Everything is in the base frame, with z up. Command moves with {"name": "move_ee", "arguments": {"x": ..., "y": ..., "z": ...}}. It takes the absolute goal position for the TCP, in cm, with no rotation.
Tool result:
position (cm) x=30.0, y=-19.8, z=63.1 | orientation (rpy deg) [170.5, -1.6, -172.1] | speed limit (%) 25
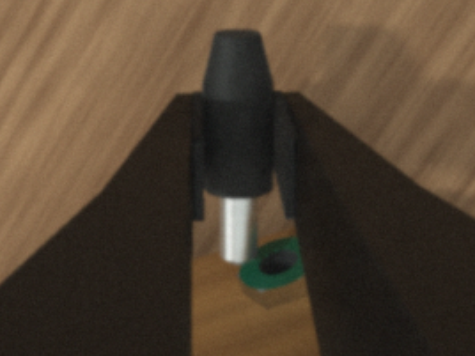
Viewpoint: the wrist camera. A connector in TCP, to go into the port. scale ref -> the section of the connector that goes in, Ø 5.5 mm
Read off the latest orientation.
[170.5, -1.6, -172.1]

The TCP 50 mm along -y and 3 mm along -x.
{"name": "move_ee", "arguments": {"x": 29.7, "y": -24.8, "z": 63.1}}
